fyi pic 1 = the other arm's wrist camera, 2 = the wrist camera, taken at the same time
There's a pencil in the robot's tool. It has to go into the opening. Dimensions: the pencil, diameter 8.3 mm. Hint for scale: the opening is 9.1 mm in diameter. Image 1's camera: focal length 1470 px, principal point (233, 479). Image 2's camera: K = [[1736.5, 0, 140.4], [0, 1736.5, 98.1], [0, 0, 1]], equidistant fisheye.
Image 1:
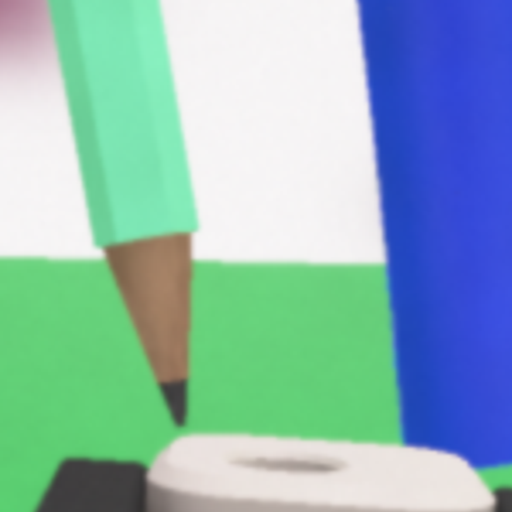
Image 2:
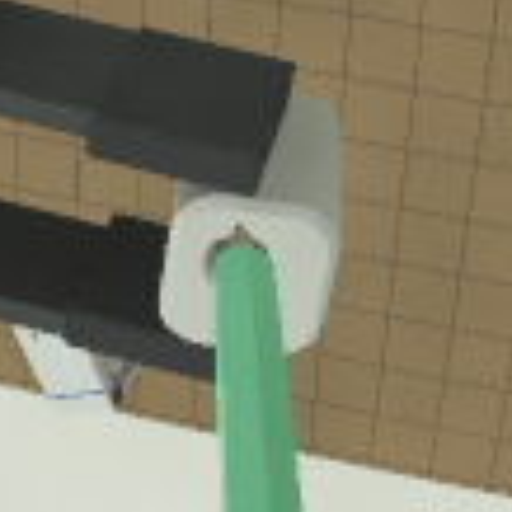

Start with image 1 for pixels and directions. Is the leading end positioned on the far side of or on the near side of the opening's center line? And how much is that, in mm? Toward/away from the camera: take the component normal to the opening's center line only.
near side, 0.7 mm
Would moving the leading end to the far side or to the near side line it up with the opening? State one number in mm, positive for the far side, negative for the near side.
0.7
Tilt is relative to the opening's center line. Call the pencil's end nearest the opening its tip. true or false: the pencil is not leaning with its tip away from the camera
true
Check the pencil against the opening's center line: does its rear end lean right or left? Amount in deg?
left, 14°
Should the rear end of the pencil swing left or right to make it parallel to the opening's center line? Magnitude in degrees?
right, 14°
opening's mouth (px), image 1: (283, 460)
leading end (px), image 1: (181, 426)
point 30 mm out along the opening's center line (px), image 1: (311, 65)
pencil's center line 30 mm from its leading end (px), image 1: (110, 35)
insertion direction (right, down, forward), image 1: [-0.06, 0.98, 0.17]
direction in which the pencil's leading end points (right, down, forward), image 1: [0.17, 0.98, 0.11]
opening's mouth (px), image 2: (237, 264)
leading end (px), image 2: (239, 226)
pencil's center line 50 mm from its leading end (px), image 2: (253, 407)
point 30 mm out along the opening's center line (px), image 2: (223, 411)
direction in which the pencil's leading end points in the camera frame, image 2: [0.02, -0.32, 0.95]
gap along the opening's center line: 2.3 mm
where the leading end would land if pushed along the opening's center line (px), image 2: (240, 216)
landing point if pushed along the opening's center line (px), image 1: (179, 455)
